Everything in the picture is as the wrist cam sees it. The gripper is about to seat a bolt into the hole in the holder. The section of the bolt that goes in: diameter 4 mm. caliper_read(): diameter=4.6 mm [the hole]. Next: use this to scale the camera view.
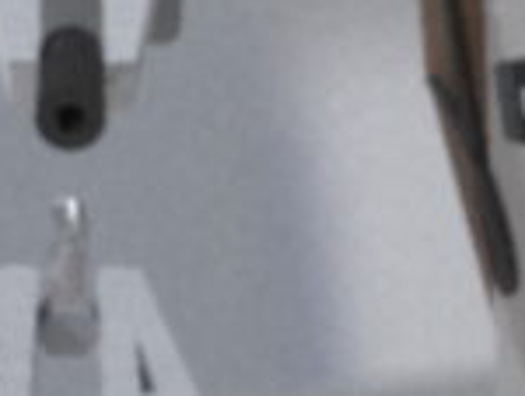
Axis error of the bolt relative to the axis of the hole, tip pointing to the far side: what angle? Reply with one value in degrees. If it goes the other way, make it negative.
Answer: 0

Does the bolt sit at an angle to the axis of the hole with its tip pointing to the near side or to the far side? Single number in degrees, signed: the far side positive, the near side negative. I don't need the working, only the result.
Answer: 0

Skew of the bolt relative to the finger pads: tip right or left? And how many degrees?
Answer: 0°

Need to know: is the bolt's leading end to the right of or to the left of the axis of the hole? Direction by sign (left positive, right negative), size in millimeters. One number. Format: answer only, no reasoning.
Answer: 0.0

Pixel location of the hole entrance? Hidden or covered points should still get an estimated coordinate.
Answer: [70, 119]

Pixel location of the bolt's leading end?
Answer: [68, 211]

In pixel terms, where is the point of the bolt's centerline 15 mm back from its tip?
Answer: [68, 281]

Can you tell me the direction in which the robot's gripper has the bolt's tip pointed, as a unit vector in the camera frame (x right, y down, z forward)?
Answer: [-0.06, -0.45, 0.89]

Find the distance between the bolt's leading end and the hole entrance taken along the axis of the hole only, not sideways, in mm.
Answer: 25.6

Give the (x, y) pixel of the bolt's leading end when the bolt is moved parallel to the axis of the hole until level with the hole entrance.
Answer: [70, 119]

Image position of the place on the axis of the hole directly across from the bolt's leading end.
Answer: [68, 211]
